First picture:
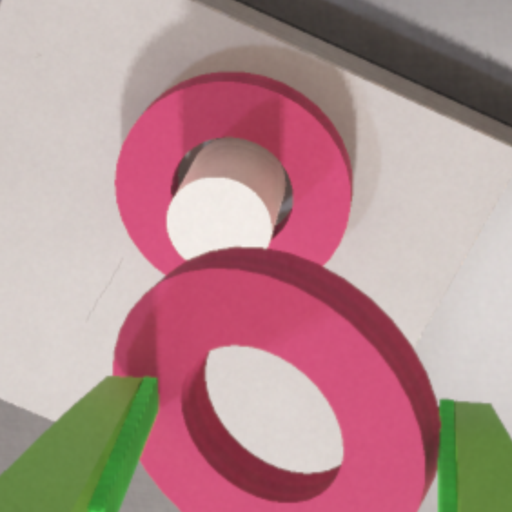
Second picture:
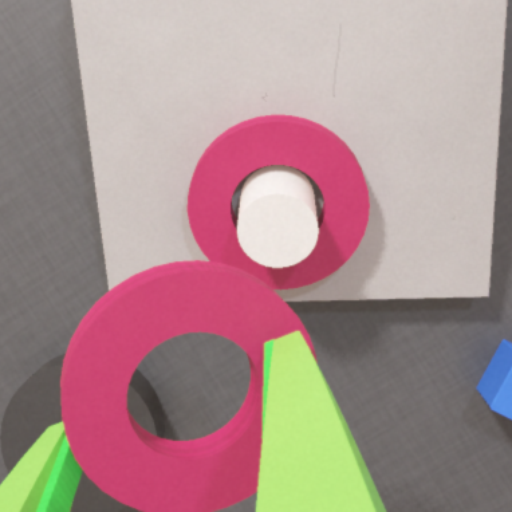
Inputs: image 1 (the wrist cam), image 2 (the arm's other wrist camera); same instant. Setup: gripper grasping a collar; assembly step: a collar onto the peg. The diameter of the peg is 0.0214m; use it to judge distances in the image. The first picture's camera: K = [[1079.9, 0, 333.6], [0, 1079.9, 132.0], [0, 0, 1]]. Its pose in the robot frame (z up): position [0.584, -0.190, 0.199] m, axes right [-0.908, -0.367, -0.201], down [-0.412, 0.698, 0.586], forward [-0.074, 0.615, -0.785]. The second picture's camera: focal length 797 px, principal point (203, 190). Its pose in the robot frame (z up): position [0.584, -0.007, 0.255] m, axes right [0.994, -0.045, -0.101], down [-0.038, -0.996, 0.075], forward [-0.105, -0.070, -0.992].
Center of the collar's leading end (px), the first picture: (282, 398)
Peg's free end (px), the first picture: (218, 225)
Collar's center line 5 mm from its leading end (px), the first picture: (267, 416)
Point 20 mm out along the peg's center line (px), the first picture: (199, 273)
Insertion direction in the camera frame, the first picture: [0.09, -0.36, 0.93]
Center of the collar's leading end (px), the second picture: (187, 380)
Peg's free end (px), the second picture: (277, 231)
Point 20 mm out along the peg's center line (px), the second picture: (277, 265)
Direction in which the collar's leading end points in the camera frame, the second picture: [-0.20, -0.19, 0.96]
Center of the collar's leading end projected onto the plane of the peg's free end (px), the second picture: (208, 258)
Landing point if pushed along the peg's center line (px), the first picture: (318, 233)

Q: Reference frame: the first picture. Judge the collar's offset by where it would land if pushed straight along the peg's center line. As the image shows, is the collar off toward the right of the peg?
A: Yes

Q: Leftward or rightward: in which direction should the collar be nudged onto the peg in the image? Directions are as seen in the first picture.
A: Leftward

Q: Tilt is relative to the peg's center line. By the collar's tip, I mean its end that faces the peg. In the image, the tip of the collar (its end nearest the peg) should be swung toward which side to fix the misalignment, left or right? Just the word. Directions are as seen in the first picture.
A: left

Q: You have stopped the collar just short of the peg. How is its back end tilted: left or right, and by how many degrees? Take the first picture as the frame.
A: Left, 18°

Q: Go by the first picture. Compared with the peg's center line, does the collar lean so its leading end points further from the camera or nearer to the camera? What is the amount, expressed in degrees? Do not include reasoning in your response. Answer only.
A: Nearer, 7 degrees

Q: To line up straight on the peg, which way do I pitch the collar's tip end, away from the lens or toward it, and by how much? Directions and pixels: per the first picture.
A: Away from the lens, 7°
